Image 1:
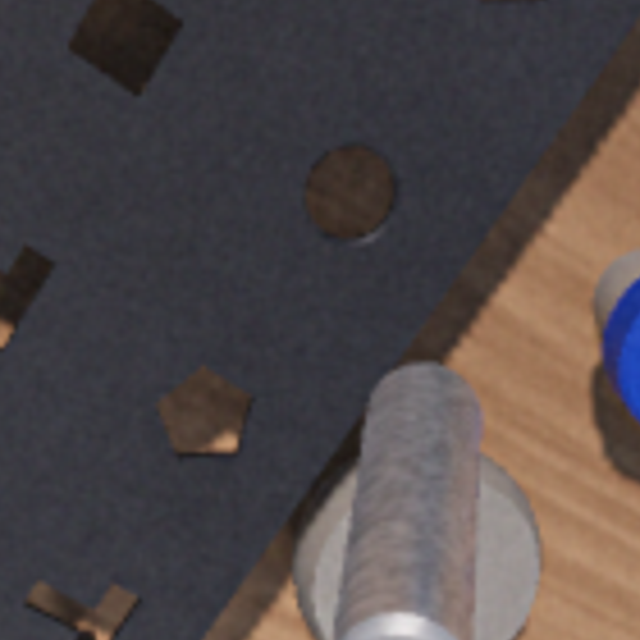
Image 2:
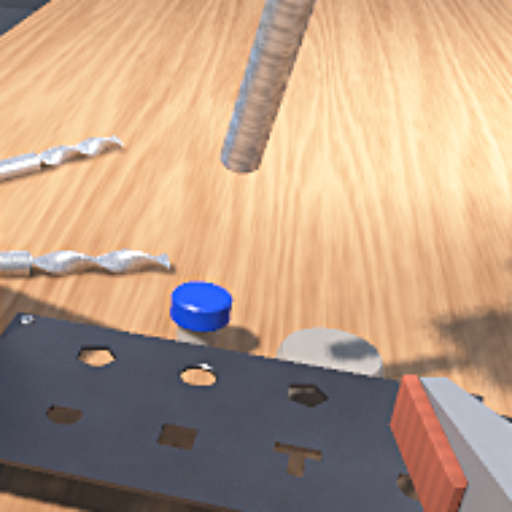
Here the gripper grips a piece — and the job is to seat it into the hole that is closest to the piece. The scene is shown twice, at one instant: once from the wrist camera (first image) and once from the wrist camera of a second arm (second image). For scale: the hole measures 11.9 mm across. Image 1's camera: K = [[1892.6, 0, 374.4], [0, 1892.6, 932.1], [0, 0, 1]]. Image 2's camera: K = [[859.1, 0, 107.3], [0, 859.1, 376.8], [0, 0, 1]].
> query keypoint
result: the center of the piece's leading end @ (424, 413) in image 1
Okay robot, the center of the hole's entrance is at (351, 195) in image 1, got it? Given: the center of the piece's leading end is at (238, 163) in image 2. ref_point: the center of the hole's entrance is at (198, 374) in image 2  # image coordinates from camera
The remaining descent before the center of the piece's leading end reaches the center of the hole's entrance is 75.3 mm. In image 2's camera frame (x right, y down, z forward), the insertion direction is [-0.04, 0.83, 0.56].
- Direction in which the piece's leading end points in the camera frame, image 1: [0.06, -0.62, 0.78]
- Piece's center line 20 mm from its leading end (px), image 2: (259, 99)
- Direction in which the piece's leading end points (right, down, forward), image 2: [-0.16, 0.66, 0.73]
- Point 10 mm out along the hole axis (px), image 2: (202, 349)
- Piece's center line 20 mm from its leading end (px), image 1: (416, 501)
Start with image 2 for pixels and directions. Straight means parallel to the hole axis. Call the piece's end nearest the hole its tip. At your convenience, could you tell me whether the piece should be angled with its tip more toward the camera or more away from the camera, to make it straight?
Toward
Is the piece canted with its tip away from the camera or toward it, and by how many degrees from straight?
Tip away from the camera, 12°
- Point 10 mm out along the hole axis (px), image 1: (366, 218)
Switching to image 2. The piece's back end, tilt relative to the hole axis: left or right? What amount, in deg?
9 deg right
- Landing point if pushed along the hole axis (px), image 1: (298, 199)
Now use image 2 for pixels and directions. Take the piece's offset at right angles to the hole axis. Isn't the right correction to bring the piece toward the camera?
No
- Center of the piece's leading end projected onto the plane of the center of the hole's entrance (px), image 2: (208, 386)
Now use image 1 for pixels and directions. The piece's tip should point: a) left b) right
a
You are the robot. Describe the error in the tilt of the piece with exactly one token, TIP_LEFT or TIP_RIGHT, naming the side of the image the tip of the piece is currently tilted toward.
TIP_RIGHT
